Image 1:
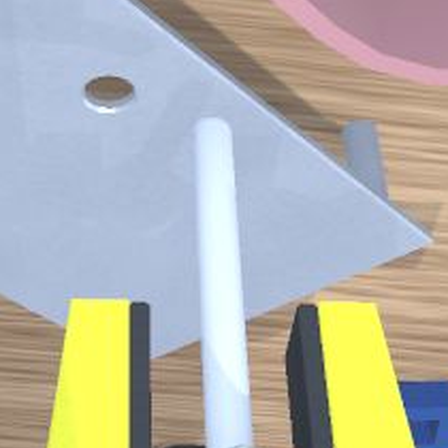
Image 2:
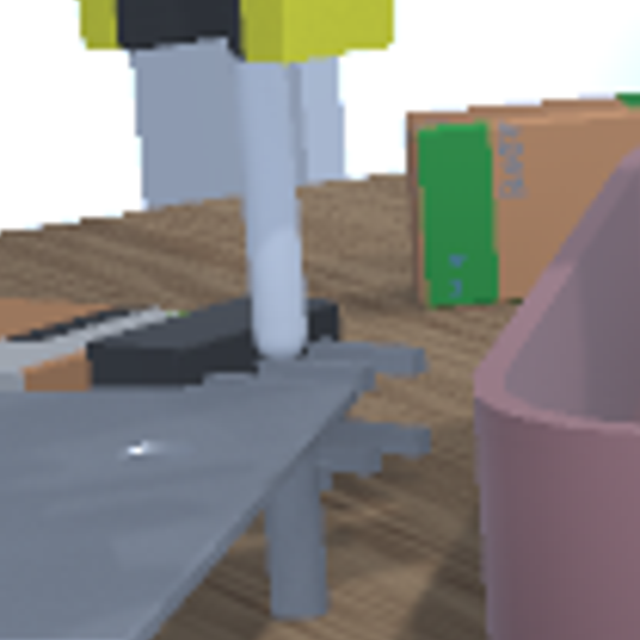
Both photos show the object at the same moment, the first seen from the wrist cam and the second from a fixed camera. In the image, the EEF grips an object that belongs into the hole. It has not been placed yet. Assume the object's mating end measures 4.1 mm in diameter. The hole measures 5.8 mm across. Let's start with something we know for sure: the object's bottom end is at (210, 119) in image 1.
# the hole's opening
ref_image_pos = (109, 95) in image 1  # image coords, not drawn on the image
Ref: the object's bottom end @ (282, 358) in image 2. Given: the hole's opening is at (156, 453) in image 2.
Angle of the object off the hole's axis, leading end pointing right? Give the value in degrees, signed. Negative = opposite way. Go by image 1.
0
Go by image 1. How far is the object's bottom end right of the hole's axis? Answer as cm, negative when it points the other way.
1.12
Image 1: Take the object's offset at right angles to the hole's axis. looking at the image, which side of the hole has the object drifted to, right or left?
right
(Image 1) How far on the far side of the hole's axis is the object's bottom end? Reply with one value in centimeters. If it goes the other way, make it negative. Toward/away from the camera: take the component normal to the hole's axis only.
-0.50
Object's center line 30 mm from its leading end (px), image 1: (225, 379)
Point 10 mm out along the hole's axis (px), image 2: (144, 328)
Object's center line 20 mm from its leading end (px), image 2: (261, 95)
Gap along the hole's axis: 0.79 cm
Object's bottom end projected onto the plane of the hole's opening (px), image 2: (290, 459)
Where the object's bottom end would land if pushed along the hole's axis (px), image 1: (207, 64)
